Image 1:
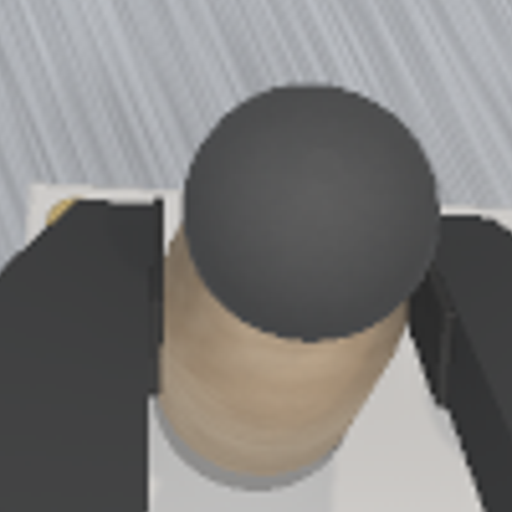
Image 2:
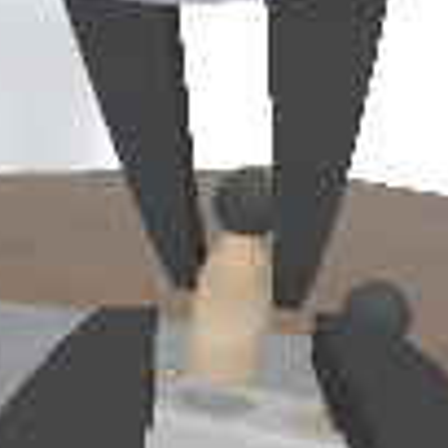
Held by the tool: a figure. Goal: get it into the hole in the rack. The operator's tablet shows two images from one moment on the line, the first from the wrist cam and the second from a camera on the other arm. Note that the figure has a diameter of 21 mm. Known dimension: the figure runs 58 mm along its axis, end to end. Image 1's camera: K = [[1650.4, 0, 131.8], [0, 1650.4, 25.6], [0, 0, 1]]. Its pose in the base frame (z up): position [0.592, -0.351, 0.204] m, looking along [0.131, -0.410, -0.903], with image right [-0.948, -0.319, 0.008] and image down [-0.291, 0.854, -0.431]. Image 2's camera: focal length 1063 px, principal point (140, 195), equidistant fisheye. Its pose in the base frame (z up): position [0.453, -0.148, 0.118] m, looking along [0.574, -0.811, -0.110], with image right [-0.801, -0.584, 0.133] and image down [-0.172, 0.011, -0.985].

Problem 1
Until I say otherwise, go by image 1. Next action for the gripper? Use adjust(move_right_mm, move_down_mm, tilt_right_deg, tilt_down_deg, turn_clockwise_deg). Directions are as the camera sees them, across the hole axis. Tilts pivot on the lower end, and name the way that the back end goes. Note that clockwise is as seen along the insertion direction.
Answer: adjust(0.0, 0.0, 0, 0, 0)
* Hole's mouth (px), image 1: (253, 386)
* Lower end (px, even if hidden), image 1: (258, 369)
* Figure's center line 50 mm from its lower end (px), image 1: (312, 203)
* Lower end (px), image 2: (222, 376)
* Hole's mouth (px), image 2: (218, 401)
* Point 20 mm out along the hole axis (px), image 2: (229, 332)
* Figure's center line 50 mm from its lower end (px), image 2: (249, 197)
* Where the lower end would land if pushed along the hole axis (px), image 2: (218, 401)
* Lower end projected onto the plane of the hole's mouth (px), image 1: (253, 386)
